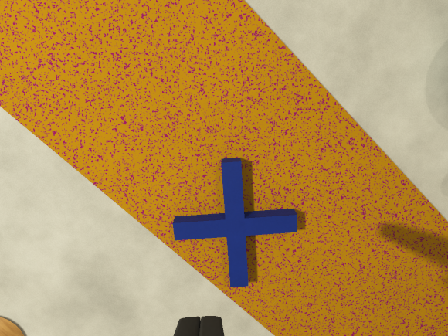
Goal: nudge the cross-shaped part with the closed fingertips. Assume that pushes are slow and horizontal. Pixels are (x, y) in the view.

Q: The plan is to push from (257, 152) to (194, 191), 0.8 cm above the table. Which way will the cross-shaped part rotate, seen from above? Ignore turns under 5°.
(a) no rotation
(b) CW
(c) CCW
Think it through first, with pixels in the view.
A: In the view, it goes mostly left.
The center of mass is at (235, 224).
The push's line passes above the center of mass.
Pushing left, above the center of mass, turns it counterclockwise.
Answer: c
